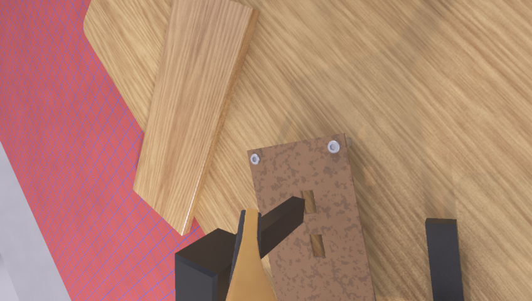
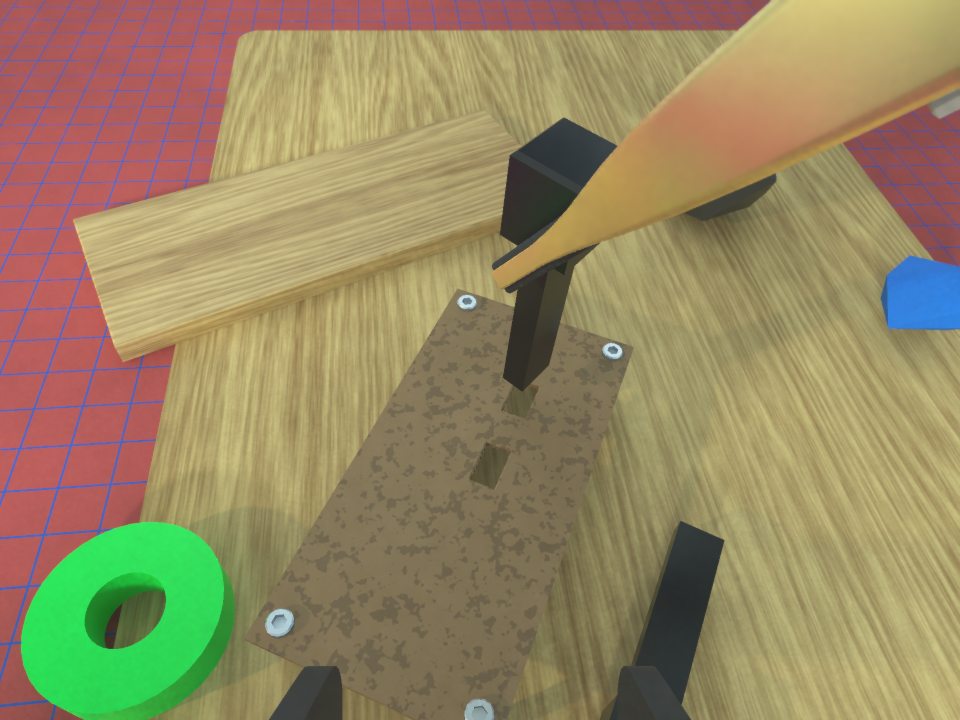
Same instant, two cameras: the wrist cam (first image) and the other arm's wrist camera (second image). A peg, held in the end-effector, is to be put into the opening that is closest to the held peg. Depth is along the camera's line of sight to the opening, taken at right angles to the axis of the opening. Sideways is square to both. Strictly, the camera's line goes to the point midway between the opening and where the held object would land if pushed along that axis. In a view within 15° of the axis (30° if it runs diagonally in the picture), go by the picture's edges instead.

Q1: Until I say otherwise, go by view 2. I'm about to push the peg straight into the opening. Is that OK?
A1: No. Swing the peg's tail end 2 degrees away from the viewer, pivoting on its tip. Roll it 18 degrees anticlockwise, as seen from its tail end. Then slide it straight in.
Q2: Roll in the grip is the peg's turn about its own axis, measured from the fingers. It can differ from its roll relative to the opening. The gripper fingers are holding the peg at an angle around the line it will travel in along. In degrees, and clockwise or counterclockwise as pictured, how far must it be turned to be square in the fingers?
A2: 9 degrees, clockwise
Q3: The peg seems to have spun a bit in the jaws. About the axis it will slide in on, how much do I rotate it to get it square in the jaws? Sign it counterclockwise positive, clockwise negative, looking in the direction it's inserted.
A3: -9°
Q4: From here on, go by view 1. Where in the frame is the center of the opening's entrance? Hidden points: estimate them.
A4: [308, 202]
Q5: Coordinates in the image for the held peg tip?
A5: [298, 209]
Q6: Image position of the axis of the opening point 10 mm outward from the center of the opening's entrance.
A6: [299, 208]
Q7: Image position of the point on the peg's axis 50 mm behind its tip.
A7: [234, 258]
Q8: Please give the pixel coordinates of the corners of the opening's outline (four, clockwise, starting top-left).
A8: [300, 191], [312, 190], [316, 213], [305, 213]
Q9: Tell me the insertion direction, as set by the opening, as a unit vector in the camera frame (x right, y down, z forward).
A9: [0.55, -0.14, 0.82]
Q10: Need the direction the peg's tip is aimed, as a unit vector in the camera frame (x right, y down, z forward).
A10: [0.52, -0.17, 0.84]
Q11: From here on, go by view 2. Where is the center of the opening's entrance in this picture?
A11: [521, 397]
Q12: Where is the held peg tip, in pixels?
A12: [526, 371]
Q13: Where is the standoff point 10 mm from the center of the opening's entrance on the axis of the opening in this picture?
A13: [525, 375]
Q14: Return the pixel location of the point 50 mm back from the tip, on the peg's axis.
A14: [556, 229]
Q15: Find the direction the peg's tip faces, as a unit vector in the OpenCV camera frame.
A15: [-0.07, 0.59, 0.80]
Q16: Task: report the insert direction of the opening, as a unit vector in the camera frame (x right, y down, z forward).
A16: [-0.06, 0.63, 0.78]
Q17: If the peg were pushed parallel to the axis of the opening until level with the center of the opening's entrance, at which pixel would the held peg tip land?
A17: [521, 397]
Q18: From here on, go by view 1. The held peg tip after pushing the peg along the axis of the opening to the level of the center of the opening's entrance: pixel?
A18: [308, 202]
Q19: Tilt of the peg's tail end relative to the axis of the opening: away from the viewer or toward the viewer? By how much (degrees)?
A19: 0 degrees
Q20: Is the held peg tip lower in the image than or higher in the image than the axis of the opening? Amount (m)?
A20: higher, 0.0001 m
